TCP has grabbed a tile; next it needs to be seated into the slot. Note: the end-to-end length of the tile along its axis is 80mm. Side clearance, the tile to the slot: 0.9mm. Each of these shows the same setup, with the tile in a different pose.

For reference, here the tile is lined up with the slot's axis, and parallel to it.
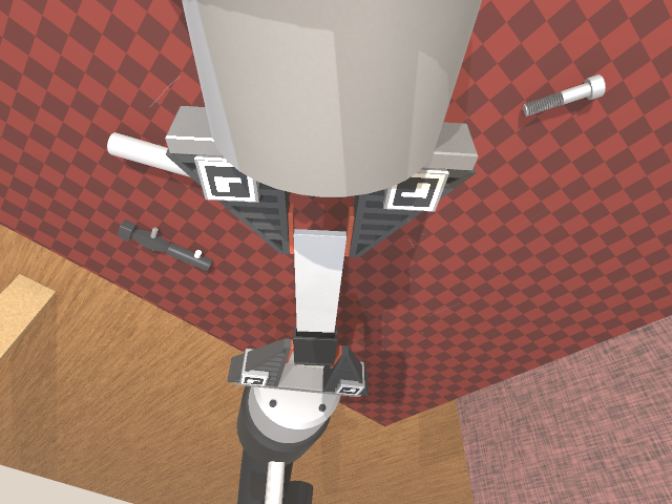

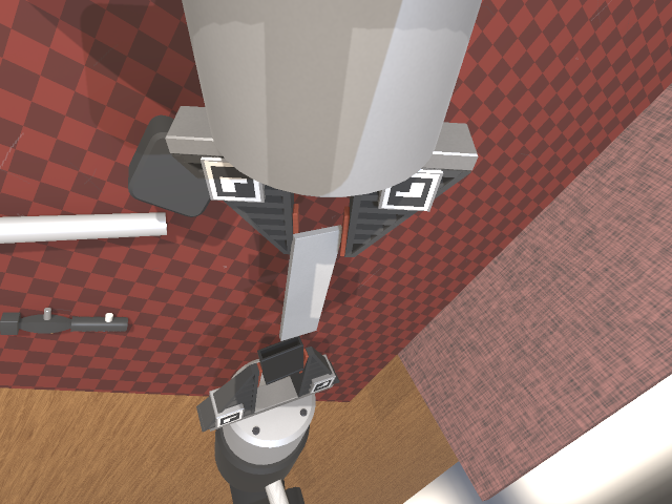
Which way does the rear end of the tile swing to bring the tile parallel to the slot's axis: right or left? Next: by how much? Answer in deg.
6.7° left
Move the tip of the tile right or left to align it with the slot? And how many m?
0.0099 m left
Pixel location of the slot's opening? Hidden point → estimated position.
[280, 347]
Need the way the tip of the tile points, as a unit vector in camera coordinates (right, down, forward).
[-0.17, 0.65, 0.74]
